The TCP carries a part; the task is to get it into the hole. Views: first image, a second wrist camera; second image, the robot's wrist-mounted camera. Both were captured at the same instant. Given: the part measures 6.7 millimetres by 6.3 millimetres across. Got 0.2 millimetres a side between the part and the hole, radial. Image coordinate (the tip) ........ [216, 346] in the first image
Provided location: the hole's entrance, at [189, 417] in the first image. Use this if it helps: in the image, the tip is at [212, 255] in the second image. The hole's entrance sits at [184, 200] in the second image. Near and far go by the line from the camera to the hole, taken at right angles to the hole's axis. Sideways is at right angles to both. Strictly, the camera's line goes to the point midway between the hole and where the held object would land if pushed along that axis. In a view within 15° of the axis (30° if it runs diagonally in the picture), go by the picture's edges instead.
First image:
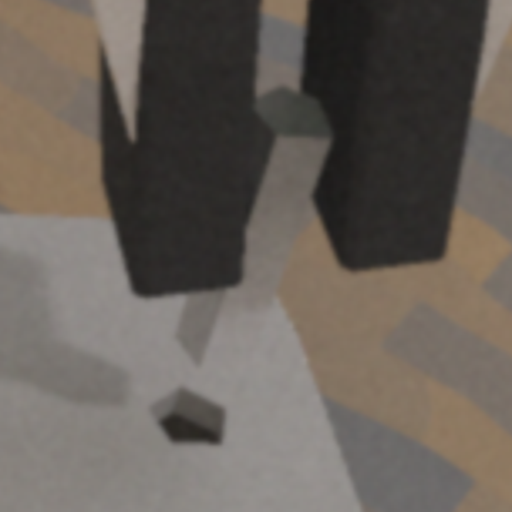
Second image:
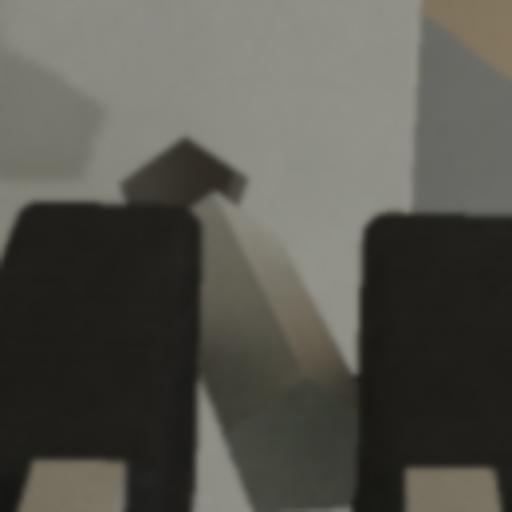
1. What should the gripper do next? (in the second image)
It's lined up and straight, so guide it straight in.

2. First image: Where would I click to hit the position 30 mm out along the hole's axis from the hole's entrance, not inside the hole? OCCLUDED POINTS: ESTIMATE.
[283, 140]

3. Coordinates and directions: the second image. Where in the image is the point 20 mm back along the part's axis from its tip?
[285, 414]

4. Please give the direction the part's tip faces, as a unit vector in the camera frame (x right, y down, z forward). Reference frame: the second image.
[-0.30, -0.30, 0.91]

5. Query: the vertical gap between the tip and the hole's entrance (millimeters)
8.7 mm

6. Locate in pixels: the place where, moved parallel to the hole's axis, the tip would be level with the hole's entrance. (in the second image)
[186, 201]

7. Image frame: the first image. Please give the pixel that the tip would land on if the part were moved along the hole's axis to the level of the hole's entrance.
[191, 418]
